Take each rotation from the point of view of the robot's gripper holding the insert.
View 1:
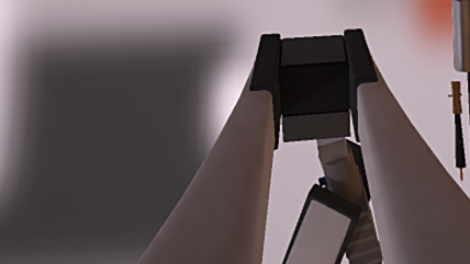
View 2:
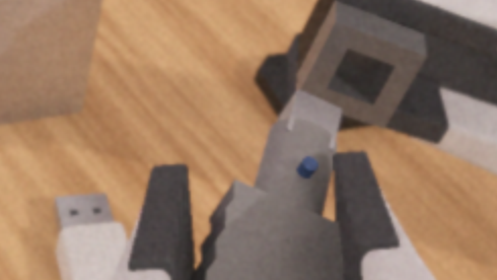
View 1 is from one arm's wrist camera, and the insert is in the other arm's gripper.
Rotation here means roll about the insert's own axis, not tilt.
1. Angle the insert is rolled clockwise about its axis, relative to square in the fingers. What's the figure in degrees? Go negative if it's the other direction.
+25
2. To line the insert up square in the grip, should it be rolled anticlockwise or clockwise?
Anticlockwise
